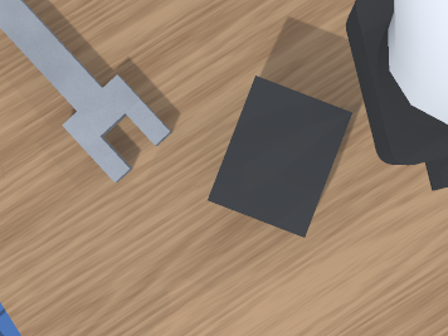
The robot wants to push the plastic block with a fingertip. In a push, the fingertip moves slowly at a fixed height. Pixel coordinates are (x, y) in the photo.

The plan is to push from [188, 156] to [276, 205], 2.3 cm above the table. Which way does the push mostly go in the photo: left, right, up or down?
right

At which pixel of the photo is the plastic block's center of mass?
[280, 156]

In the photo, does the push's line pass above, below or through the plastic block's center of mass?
Below it

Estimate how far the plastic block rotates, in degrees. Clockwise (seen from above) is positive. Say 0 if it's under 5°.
-51
